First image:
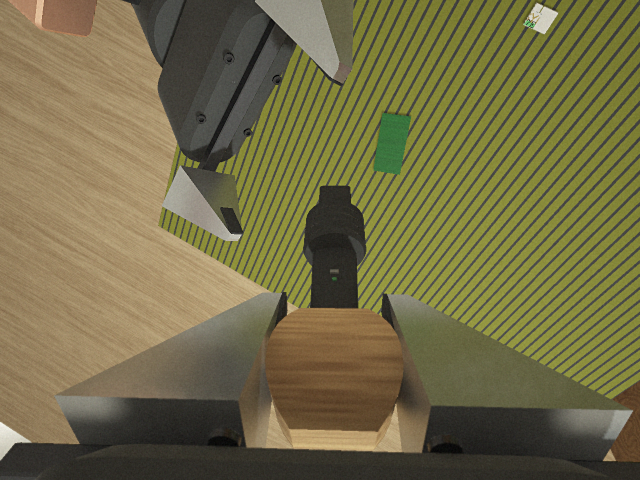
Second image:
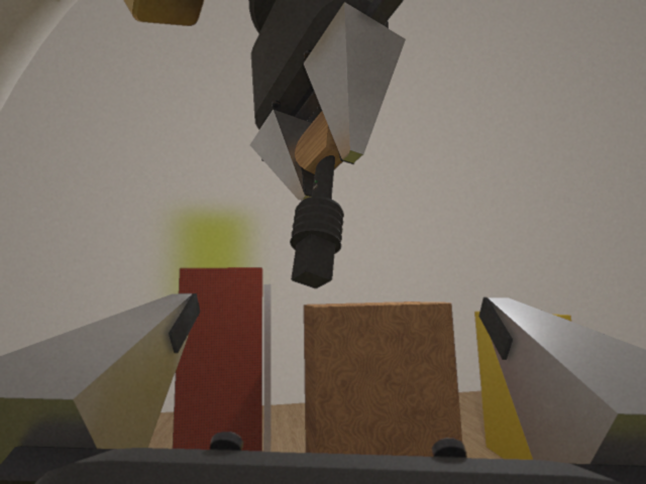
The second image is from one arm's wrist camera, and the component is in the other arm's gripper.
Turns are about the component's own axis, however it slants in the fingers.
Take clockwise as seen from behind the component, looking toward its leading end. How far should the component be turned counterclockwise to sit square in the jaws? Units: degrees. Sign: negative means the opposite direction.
0.0
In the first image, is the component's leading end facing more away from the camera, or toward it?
Away
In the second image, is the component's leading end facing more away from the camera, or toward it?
Toward
